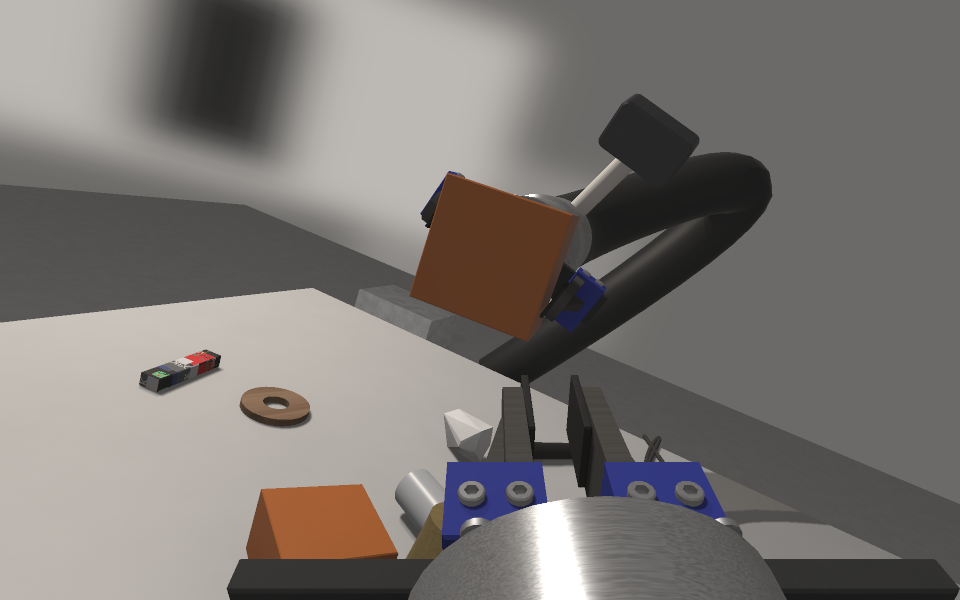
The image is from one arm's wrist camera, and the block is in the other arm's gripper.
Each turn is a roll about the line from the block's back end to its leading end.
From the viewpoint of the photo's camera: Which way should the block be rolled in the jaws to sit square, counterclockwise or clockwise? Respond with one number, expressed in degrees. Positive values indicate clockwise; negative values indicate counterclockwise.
18
